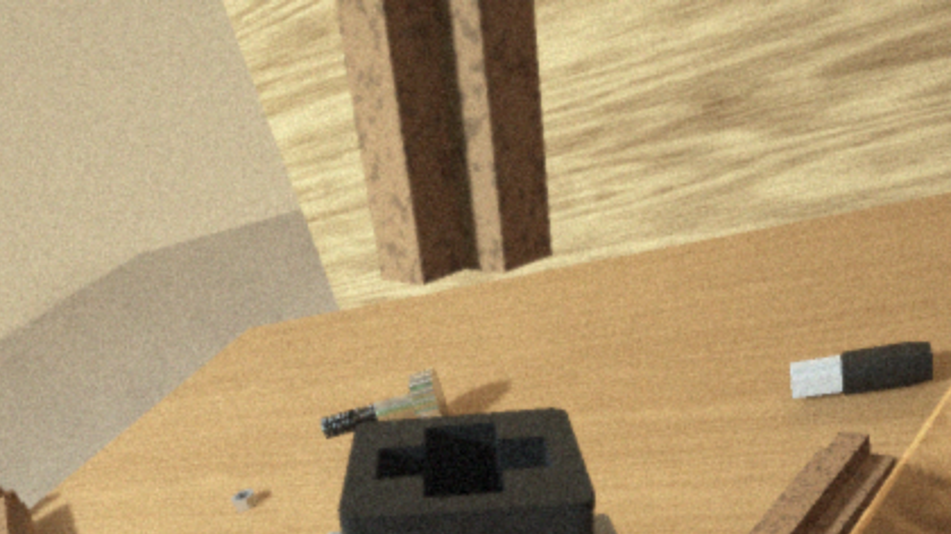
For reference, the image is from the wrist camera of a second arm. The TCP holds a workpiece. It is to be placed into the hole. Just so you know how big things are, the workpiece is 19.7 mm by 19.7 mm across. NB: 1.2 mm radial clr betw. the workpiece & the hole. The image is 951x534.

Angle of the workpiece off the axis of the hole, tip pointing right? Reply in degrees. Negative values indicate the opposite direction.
4
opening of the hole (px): [462, 457]
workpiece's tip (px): [467, 258]
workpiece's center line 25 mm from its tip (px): [436, 6]
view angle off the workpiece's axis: 78 degrees
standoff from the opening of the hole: 24.2 mm
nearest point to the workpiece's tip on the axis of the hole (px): [449, 263]
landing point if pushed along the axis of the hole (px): [477, 451]
